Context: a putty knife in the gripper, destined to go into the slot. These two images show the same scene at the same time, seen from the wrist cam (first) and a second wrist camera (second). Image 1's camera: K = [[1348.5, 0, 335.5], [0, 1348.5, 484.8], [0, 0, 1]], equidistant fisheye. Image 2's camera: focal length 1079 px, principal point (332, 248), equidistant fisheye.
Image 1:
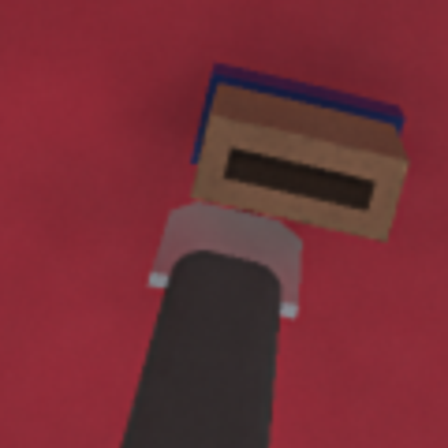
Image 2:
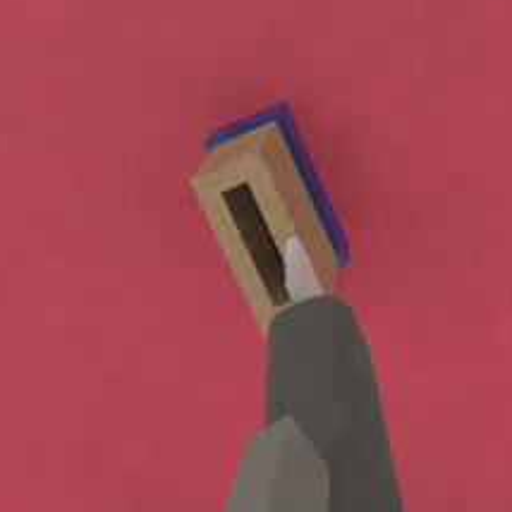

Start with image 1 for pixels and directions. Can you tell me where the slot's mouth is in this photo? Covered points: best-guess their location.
(299, 179)

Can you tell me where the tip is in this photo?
(238, 213)

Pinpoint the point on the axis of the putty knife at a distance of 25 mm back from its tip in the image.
(227, 273)

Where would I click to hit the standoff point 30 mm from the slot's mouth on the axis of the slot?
(302, 230)

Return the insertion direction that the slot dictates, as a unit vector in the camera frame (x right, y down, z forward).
[-0.04, -0.44, 0.90]

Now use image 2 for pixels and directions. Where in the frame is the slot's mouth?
(261, 245)

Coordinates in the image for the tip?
(313, 277)

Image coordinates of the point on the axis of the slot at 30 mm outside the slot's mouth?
(240, 301)

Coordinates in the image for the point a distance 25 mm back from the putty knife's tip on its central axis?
(317, 324)

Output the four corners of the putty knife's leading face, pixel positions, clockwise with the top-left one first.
(296, 246), (301, 244), (330, 307), (325, 309)

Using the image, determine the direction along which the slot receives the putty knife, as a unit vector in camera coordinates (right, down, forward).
[0.04, -0.29, 0.96]

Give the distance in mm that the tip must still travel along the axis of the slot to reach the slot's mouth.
3 mm

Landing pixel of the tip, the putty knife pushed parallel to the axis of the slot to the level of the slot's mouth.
(314, 272)

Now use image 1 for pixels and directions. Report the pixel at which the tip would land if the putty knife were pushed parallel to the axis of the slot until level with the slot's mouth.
(239, 208)

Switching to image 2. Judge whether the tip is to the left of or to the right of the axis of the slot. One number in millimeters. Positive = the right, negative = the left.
10

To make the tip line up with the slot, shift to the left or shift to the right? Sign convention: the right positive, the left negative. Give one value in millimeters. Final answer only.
-10

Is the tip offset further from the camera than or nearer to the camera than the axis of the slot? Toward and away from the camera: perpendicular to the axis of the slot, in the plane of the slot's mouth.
further

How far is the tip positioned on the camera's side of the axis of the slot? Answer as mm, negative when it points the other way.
-2

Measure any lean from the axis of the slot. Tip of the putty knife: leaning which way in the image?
Left

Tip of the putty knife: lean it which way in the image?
Right

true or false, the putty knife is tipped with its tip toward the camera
false

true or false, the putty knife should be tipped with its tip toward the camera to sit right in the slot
true
